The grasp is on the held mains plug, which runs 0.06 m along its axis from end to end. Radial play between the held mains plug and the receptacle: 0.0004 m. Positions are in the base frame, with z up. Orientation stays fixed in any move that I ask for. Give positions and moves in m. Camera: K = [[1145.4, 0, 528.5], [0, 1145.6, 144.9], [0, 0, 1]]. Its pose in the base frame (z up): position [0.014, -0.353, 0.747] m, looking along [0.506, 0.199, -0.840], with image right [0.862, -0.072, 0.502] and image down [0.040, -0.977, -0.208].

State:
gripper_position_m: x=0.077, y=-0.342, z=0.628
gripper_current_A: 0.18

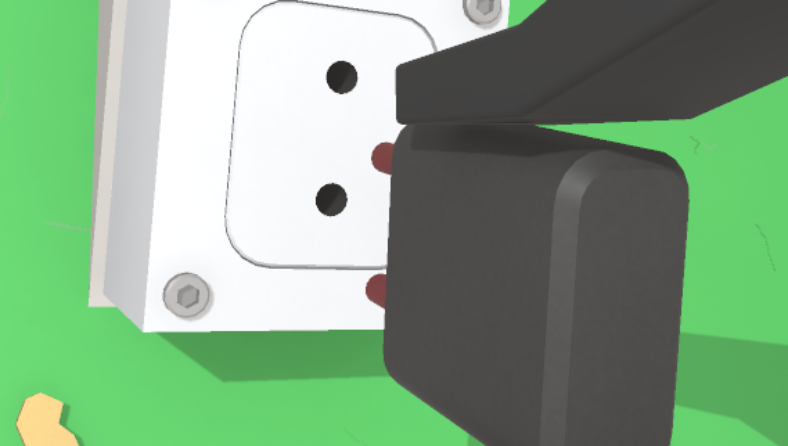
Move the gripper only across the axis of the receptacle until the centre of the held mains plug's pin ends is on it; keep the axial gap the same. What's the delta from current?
x=-0.001, y=0.011, z=0.003
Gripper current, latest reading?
0.18 A
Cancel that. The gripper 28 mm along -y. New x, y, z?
x=0.077, y=-0.370, z=0.628
